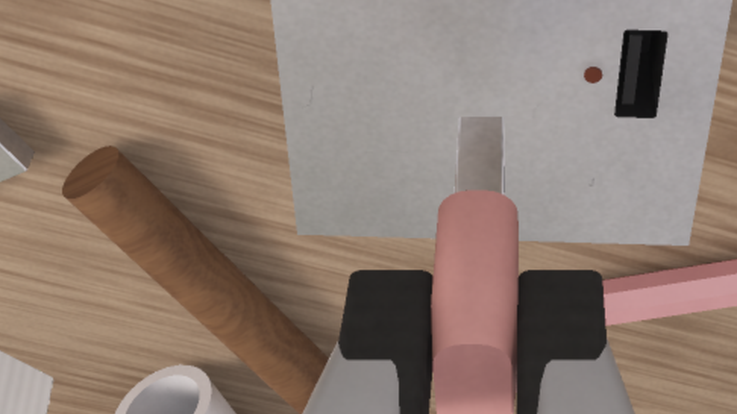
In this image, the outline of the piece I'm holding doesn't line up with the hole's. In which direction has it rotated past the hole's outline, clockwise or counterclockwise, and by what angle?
Counterclockwise, 2.3°.
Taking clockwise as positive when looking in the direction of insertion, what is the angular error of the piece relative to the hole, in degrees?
-2.3°
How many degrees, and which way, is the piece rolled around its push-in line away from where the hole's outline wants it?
2.3° counterclockwise.
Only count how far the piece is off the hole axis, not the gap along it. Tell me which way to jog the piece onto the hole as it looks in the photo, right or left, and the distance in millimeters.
Right, 16.9 millimeters
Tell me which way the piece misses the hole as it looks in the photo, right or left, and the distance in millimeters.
Left, 16.9 millimeters
